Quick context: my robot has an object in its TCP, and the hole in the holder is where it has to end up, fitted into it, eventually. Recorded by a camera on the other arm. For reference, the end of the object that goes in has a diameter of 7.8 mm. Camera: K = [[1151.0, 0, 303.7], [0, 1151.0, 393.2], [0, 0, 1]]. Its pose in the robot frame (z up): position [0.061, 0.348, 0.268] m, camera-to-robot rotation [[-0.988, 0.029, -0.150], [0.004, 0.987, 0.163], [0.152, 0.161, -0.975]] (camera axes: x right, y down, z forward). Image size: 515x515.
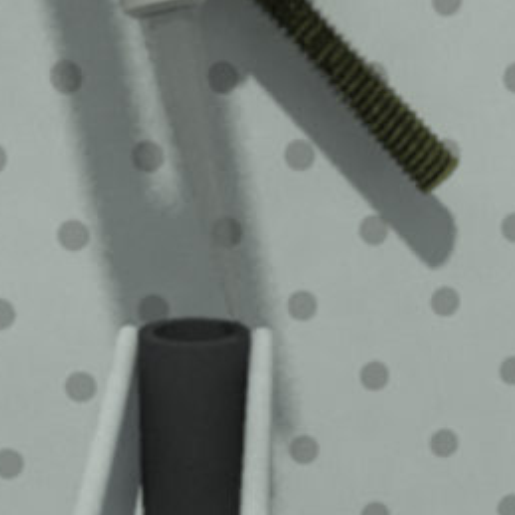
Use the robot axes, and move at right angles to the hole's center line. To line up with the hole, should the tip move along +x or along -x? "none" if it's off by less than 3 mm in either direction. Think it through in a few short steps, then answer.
Move right ≈ -6.2 mm, along [-1.00, 0.01, 0.08]
Move farther from the camera ≈ 4.8 mm, along [-0.08, -0.15, -0.99]
x: -6.2 × -1.0 + 4.8 × -0.08 = 5.8 mm
Final answer: +x

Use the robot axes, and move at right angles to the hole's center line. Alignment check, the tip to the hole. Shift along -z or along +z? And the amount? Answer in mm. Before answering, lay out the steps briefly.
Move right ≈ -6.2 mm, along [-1.00, 0.01, 0.08]
Move farther from the camera ≈ 4.8 mm, along [-0.08, -0.15, -0.99]
z: -6.2 × 0.08 + 4.8 × -0.99 = -5.2 mm
Final answer: 5.2 mm -z

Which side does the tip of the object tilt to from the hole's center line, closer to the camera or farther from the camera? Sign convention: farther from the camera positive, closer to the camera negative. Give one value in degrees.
-2

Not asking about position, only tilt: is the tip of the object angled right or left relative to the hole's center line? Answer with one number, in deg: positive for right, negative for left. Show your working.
Tip at (238, 320)
30 mm back along its center line: (188, 101)
If it were straight, that would be at (238, 96)
The difference has a component of 50.9 px left
At about 7.71 px/mm, that's 50.9 / 7.71 = 6.6 mm
Its back end leans asin(6.6 / 30) = 13° that way, so its tip points right
Final answer: 13

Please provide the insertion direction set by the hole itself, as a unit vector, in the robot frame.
[0.00, 0.99, -0.15]

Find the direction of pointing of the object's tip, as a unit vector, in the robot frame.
[-0.22, 0.97, -0.10]

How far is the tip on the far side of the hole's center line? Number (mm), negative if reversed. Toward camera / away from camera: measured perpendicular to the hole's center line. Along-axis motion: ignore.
-4.8

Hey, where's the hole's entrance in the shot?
(194, 331)

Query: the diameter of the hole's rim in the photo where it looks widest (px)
82

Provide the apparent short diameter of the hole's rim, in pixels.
21

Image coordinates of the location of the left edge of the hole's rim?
(153, 331)

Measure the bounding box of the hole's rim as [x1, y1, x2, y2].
[153, 321, 234, 342]

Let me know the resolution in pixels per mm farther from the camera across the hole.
1.8

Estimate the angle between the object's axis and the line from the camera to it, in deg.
78

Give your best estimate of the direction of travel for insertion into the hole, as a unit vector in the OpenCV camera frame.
[-0.02, 0.95, 0.31]

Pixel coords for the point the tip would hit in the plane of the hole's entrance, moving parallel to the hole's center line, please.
(238, 340)
